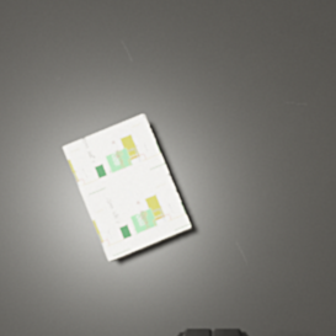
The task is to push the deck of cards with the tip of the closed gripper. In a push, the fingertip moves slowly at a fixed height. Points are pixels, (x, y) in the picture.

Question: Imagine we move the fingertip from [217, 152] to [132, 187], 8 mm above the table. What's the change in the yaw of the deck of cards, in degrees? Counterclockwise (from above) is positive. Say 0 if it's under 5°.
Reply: 0

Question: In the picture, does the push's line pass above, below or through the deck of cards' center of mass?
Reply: Through it

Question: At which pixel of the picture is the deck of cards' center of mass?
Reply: [129, 188]

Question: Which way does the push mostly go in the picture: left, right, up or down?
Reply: left
